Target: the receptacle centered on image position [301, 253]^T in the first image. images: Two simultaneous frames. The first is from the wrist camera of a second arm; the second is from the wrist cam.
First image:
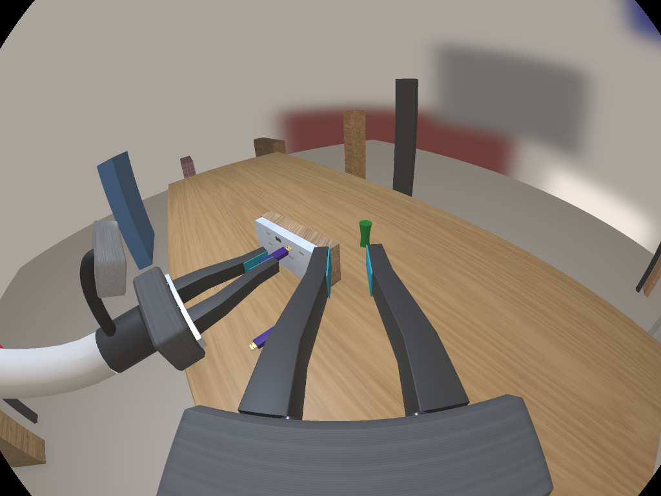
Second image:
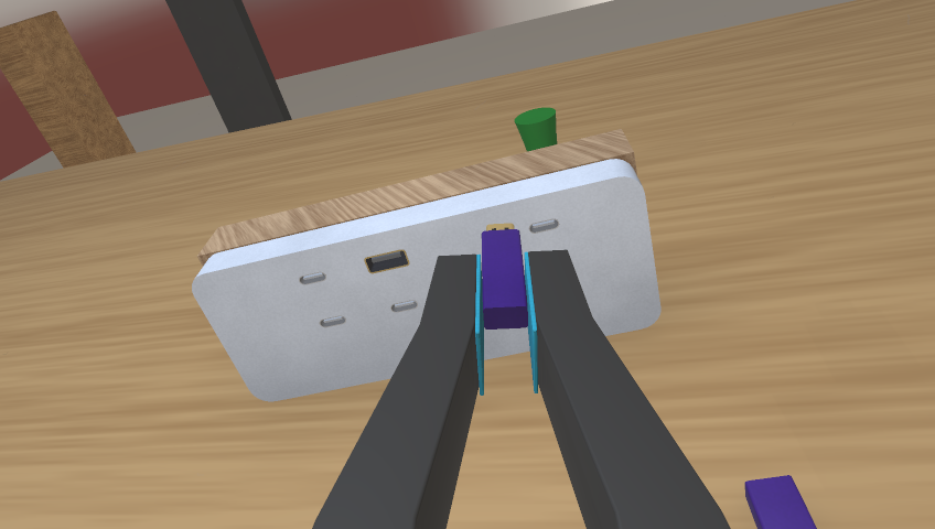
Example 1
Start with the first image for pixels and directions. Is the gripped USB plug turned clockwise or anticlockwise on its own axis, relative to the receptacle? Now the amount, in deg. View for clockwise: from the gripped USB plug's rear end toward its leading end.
11° clockwise
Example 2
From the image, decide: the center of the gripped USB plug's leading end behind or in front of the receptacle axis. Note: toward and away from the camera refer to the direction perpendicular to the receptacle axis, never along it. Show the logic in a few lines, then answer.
The first image: leading end at (290, 247), receptacle at (301, 253)
The second image: leading end at (500, 226), receptacle at (544, 226)
Let g be the gap along the axis, d the offset away from the first image's camera, and s the offset downward in the first image
s ≈ -13.0 mm
In the first image it looks 8.4 mm out along the axis: 0.88 g + 0.47 d + 0.01 s = 8.4
In the second image it looks -12.6 mm across the axis (right is positive): -0.75 d + 0.66 s = -12.6
Solving: g = 6.8 mm, d = 5.4 mm
Answer: Behind
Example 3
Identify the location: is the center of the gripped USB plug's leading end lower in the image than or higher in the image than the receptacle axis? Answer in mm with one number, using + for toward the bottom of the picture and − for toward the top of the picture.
-13.0
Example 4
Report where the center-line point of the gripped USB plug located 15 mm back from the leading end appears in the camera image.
(280, 253)
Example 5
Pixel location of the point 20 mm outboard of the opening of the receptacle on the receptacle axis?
(288, 261)
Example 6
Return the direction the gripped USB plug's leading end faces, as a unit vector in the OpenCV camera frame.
[0.69, -0.47, 0.55]
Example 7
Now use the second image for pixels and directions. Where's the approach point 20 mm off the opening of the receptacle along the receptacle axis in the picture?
(550, 259)
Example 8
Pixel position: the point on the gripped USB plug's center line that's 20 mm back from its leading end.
(502, 264)
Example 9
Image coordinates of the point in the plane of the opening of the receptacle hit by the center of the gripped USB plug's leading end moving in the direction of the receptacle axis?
(499, 216)
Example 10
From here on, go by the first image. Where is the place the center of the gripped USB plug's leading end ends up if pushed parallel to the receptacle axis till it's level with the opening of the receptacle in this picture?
(294, 245)
